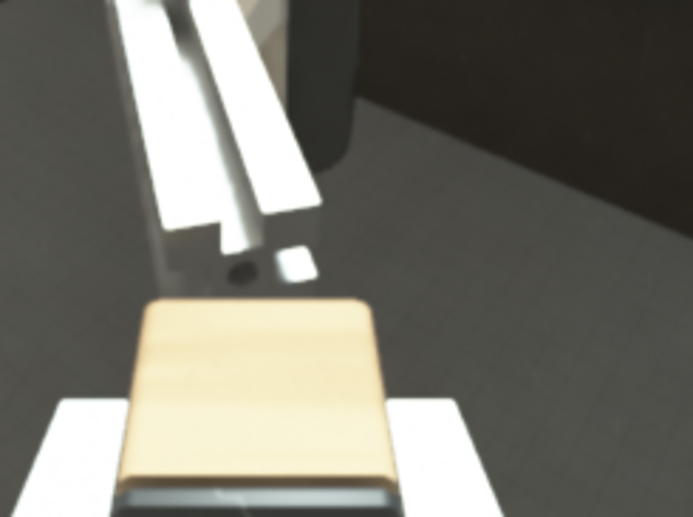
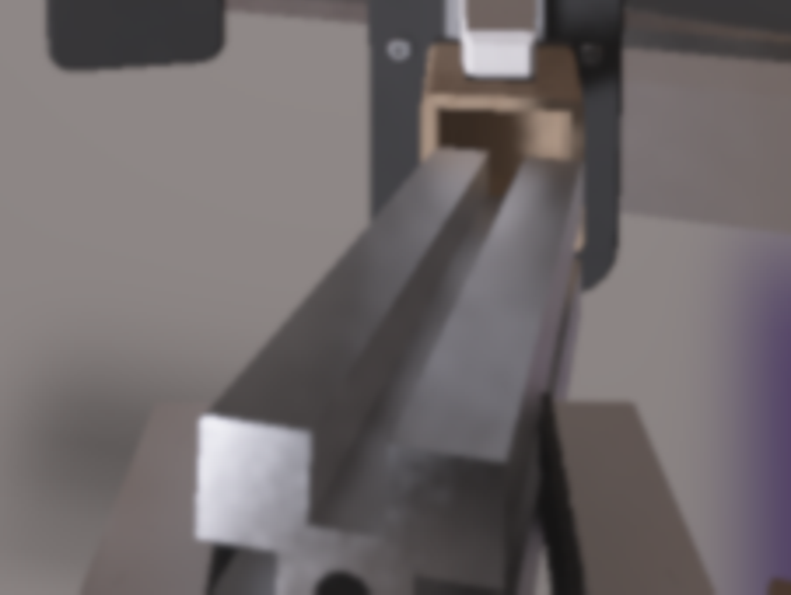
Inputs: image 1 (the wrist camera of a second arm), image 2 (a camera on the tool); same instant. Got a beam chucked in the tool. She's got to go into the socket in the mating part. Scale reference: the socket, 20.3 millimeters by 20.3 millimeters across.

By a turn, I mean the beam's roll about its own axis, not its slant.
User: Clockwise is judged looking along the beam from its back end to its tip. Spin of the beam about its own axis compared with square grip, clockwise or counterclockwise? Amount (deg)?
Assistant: clockwise, 3°
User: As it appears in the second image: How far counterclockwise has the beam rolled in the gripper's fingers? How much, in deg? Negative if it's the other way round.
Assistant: -3
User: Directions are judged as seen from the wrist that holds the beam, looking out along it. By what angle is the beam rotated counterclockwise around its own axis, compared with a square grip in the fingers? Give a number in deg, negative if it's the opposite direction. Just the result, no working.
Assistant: -3
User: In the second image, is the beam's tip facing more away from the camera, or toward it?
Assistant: away
